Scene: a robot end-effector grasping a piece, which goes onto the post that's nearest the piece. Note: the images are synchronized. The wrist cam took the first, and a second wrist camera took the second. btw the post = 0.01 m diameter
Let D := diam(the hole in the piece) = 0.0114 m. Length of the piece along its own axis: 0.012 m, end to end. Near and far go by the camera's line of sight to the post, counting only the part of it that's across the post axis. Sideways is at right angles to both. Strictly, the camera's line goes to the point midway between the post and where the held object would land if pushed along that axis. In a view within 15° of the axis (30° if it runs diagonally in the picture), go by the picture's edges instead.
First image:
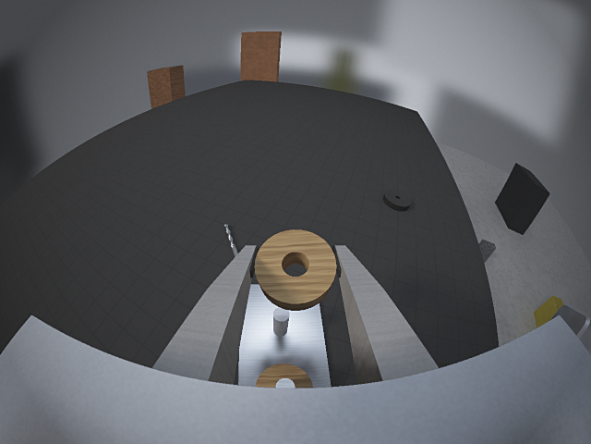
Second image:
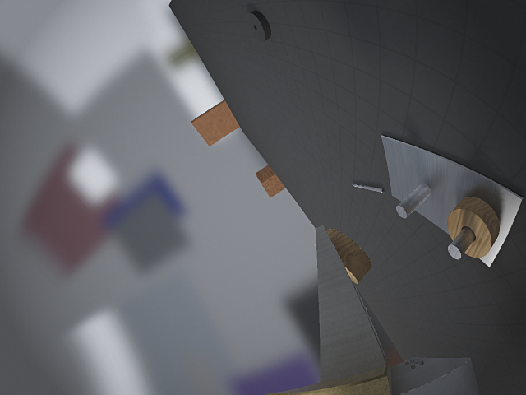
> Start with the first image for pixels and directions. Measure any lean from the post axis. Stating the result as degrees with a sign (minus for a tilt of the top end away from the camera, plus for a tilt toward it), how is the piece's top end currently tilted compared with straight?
+13°
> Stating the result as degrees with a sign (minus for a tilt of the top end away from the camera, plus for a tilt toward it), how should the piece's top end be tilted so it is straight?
-13°
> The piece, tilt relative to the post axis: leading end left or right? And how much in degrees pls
4 degrees right
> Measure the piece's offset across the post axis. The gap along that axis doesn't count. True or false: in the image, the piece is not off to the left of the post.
True
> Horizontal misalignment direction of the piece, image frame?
right
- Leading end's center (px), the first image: (295, 275)
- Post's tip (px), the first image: (281, 314)
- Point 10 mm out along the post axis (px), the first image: (281, 306)
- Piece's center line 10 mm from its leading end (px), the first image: (295, 266)
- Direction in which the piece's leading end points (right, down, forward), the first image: [0.01, 0.58, 0.81]
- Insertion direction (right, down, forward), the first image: [-0.08, 0.74, 0.67]
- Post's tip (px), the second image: (401, 212)
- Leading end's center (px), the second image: (349, 248)
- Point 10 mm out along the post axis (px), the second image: (390, 221)
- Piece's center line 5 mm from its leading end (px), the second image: (344, 254)
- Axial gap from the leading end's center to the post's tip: 43.0 mm
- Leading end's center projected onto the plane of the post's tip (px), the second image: (401, 206)
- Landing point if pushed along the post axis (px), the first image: (290, 314)
